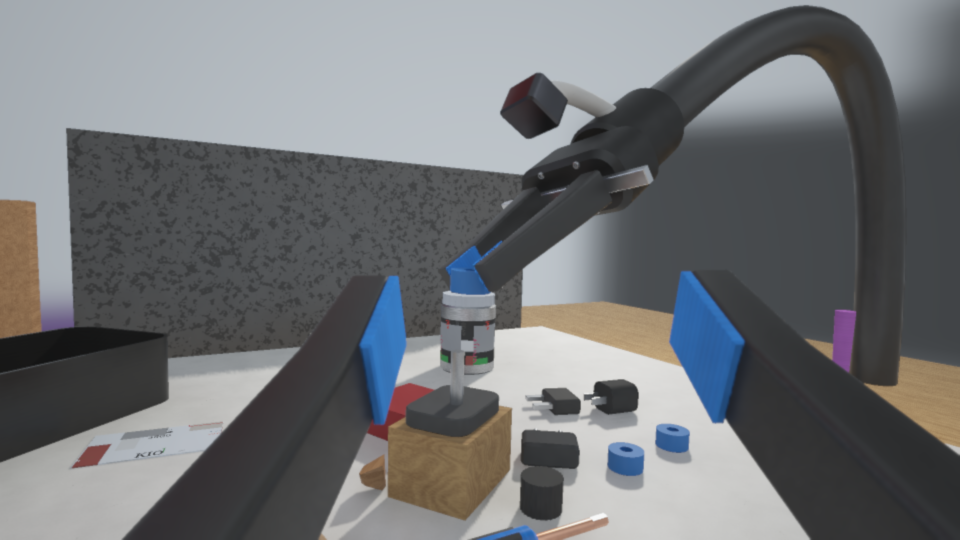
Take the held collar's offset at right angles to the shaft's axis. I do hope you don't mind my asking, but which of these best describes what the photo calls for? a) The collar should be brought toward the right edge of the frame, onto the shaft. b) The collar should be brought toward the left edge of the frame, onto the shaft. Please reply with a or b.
b
